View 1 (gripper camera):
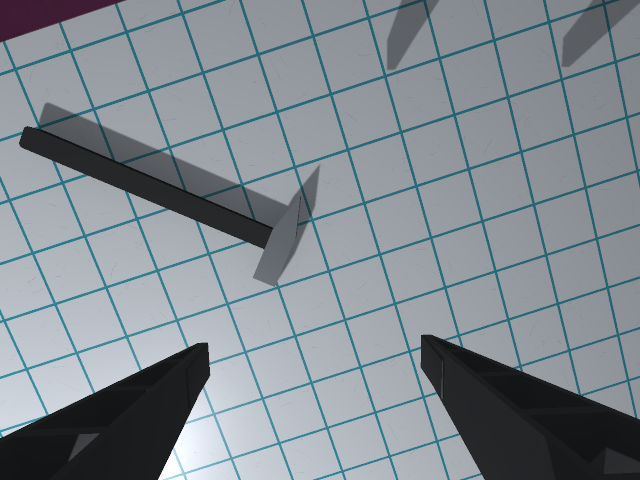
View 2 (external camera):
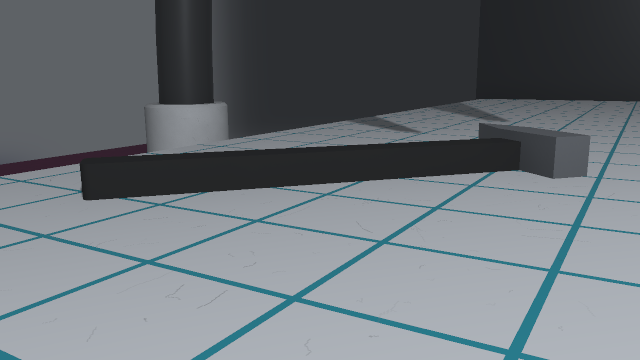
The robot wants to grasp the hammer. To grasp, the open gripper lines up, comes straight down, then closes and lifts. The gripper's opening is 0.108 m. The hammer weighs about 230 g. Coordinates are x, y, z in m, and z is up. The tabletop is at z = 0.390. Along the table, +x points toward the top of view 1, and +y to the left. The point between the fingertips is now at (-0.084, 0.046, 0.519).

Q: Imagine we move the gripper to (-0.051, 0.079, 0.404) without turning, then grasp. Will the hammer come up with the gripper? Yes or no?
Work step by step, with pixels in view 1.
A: Open fingertips: (210, 256) and (337, 253)
Their height above the table: 0.014 m
Way in: clear.
The fingers overlap it by 0.006 m from their tips.
Width at the pads: 0.031 m
Once gripped, the pads press on it about 20° from head-on.
Weight: about 230 g
Center of mass: (260, 238), 0.018 m horizontally from the middle of where it's gripped
The pads can hold that.
Answer: Yes
